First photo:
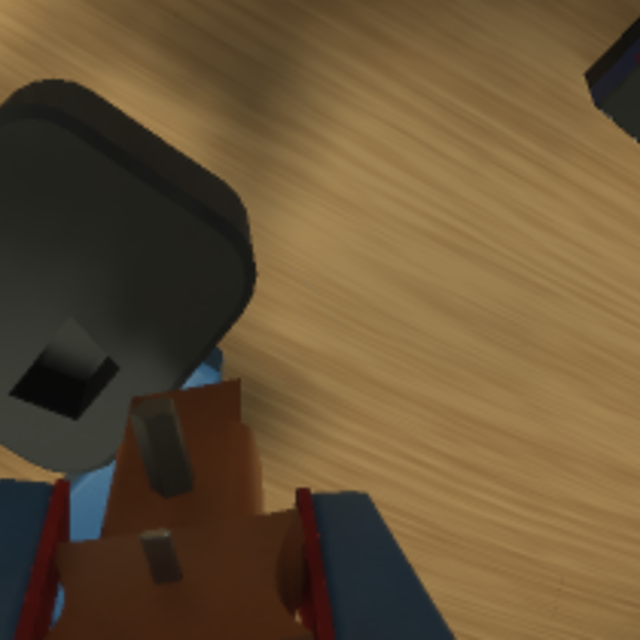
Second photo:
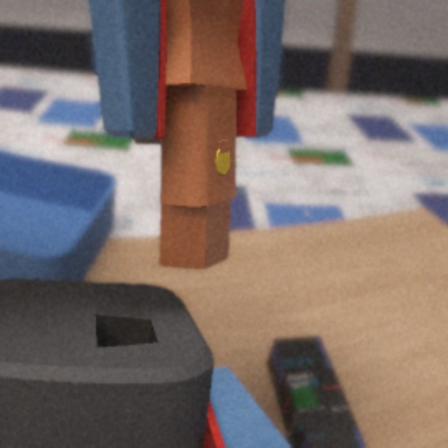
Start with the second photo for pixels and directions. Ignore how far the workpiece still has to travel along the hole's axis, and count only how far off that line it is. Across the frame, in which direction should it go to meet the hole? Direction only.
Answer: left
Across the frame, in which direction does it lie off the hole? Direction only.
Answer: right
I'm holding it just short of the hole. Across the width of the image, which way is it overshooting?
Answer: To the right.
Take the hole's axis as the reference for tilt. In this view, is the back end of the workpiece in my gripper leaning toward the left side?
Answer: Yes
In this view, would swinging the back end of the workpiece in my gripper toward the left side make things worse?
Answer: Yes
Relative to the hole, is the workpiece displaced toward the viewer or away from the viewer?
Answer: Away from the viewer
